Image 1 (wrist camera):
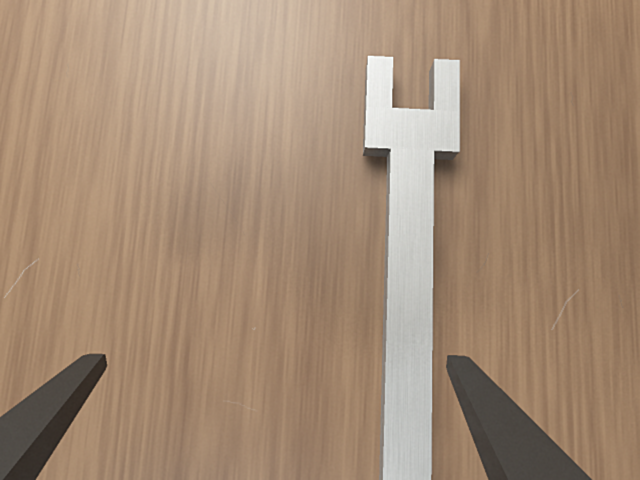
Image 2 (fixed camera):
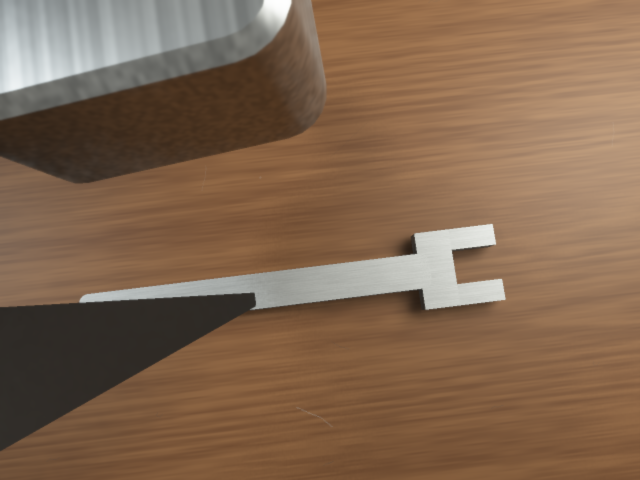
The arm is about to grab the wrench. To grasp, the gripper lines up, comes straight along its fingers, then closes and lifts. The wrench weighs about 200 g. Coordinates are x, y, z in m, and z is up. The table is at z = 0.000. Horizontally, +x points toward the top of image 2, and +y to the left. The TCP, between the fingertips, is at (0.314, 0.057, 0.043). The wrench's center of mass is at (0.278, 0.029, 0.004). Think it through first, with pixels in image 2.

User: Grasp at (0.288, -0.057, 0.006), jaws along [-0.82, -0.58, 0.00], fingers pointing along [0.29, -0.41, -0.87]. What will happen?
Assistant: Open fingertips: (452, 182) and (574, 341)
Their height above the table: 0.006 m
Way in: clear.
The fingers overlap it by 0.004 m from their tips.
They only catch its edge, so the first finger pushes it aside.
Answer: A finger catches its edge, and pushes it aside.
